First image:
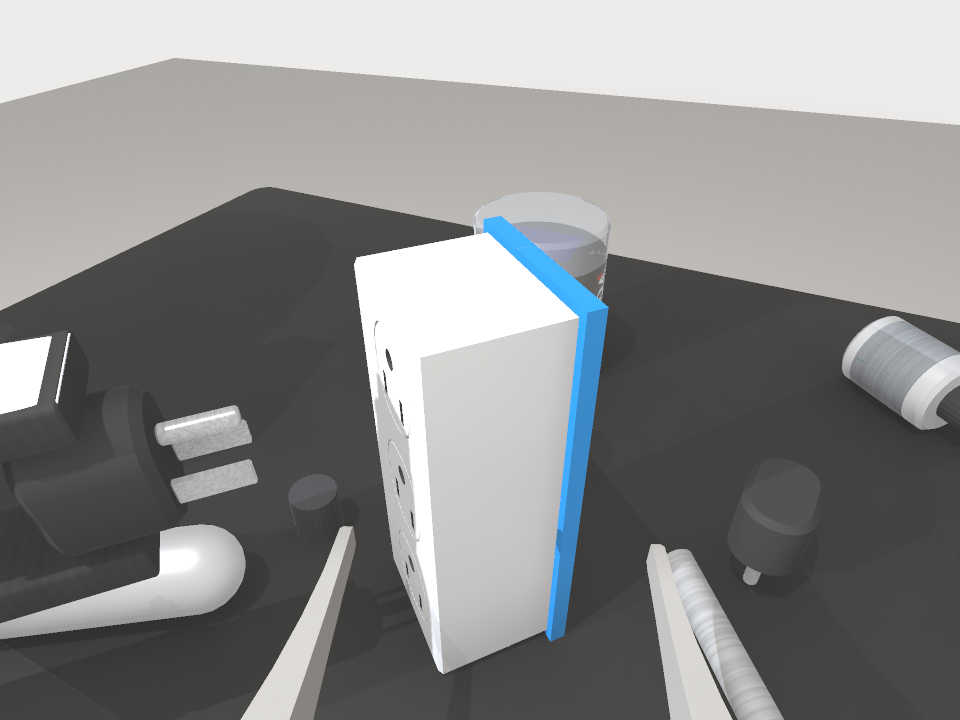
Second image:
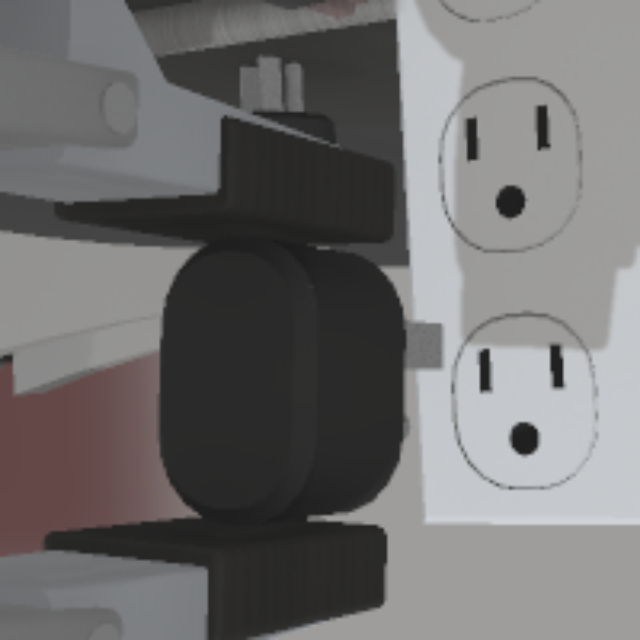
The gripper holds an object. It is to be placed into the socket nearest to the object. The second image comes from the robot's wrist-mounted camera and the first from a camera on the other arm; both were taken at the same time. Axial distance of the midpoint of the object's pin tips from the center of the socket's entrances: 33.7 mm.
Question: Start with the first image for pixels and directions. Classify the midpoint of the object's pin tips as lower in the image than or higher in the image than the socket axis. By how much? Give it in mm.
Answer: 3 mm lower

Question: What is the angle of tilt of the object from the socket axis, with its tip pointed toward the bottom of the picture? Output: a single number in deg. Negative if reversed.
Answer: 1

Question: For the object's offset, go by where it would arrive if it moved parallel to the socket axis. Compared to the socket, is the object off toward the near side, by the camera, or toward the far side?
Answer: Toward the far side, 1 mm.

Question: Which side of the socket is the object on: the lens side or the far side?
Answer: the far side

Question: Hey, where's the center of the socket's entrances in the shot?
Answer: [391, 380]

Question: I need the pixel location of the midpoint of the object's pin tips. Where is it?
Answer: [246, 434]

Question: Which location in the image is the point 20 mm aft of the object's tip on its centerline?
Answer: [148, 459]

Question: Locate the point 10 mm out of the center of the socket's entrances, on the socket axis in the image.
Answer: [349, 391]

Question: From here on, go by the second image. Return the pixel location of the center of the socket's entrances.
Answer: [522, 401]

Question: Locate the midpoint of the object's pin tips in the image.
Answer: [398, 383]

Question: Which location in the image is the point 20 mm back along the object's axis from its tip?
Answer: [320, 381]

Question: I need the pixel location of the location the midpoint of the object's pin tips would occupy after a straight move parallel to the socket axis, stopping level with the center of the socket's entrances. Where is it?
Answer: [513, 380]

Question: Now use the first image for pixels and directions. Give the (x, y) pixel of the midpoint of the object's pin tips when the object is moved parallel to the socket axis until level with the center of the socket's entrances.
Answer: [394, 394]
